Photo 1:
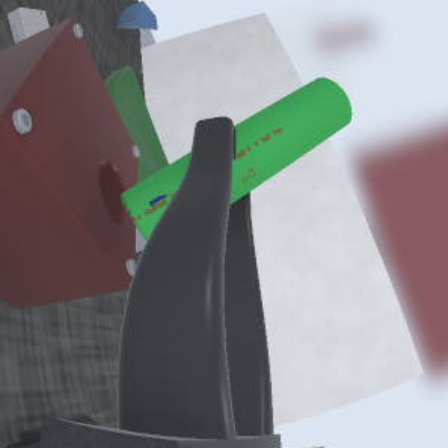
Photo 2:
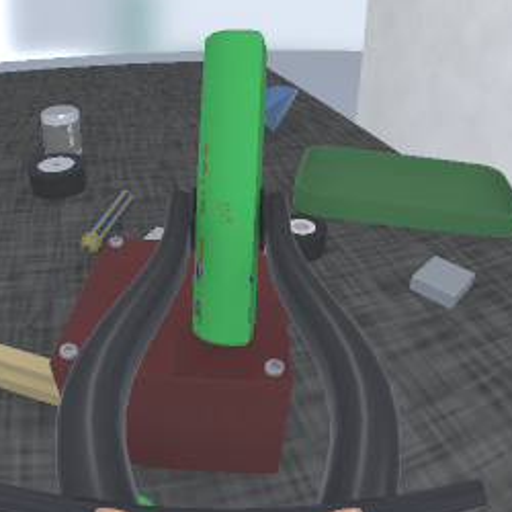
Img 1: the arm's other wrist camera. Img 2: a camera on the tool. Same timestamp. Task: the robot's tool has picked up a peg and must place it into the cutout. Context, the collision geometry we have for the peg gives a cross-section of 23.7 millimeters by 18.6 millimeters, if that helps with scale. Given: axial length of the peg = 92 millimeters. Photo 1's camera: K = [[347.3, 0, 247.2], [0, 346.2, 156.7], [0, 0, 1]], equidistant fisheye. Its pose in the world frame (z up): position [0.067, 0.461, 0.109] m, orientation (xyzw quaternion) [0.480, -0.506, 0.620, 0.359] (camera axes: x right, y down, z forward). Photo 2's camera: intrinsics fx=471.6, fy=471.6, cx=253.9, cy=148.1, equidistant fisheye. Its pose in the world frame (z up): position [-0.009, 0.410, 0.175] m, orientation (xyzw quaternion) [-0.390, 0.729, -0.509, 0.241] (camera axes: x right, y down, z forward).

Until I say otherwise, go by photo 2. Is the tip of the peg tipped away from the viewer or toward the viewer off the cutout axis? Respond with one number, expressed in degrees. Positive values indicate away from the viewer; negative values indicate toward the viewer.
-23.6
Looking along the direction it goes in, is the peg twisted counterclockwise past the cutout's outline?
No.
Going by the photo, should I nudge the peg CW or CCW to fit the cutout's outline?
Nudge it 6.7° CCW.
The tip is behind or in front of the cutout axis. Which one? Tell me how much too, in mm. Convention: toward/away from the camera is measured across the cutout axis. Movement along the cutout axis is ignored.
in front, 19.1 mm
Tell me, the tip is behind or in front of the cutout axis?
in front
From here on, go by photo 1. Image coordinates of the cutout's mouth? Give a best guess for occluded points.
[115, 192]
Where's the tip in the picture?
[137, 225]
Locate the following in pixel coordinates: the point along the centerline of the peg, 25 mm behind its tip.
[197, 187]
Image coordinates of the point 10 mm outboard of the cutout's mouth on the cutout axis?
[138, 186]
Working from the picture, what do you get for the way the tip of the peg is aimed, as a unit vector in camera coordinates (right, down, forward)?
[-0.80, 0.51, -0.33]
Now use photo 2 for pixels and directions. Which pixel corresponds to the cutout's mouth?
[231, 315]
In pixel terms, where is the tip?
[230, 333]
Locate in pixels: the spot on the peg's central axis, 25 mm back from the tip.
[233, 256]
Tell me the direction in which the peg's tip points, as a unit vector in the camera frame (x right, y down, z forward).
[-0.05, 1.00, -0.04]
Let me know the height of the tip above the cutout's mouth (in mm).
9.6 mm
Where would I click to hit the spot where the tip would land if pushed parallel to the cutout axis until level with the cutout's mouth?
[230, 353]
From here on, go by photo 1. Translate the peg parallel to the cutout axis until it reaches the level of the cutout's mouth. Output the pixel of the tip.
[112, 231]
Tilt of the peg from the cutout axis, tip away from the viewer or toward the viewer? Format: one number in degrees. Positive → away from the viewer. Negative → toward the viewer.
-17.7
